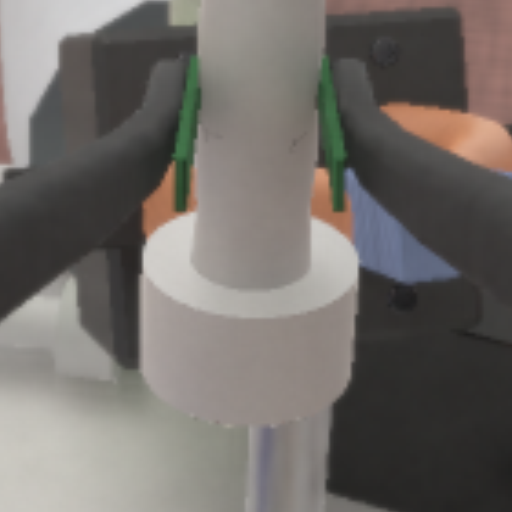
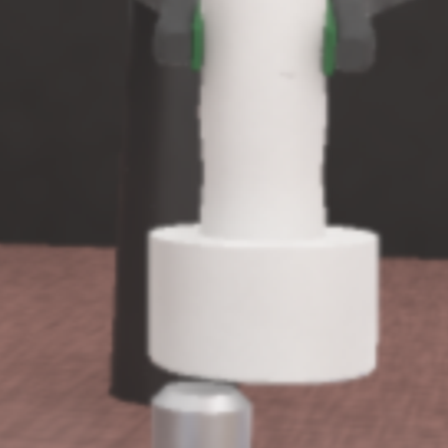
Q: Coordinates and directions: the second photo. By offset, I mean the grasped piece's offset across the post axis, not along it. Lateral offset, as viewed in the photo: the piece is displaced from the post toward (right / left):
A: Right
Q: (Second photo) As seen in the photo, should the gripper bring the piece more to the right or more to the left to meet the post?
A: It should bring it more to the left.
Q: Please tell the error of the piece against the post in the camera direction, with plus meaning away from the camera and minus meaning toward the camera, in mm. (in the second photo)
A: +10.5 mm
